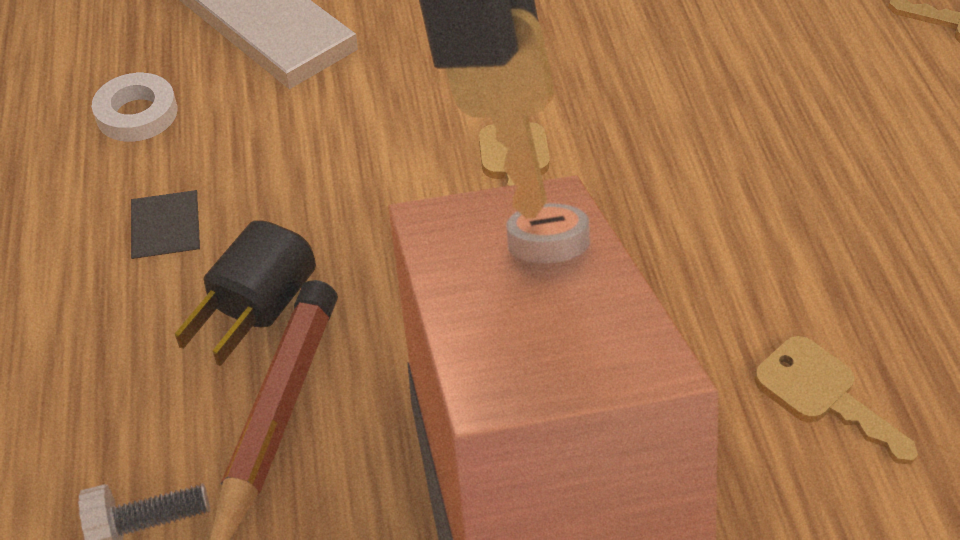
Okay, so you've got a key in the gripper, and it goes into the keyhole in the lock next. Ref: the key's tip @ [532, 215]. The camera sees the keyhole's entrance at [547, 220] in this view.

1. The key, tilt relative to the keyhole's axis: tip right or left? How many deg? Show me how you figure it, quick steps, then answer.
Tip at [532, 215]
30 mm back along its center line: [502, 89]
If it were straight, that would be at [523, 85]
The difference has a component of 21.4 px left
At about 4.86 px/mm, that's 21.4 / 4.86 = 4.4 mm
Its back end leans asin(4.4 / 30) = 8° that way, so its tip points right
So: right, 8 deg

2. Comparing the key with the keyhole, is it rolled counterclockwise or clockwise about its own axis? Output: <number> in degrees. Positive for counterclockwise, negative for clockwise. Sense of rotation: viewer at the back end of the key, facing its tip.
-34

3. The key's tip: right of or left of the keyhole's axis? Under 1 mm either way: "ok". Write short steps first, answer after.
Tip at [532, 215], keyhole at [547, 220]
Gap along the axis ≈ 1.7 mm
Pushed straight in, it lands at [532, 222]
Its miss has a component of 14.6 px left
Scale that way ≈ 4.58 px/mm
Offset = 14.6 / 4.58 = 3.2 mm
So: left
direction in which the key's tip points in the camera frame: [0.23, 0.84, 0.49]
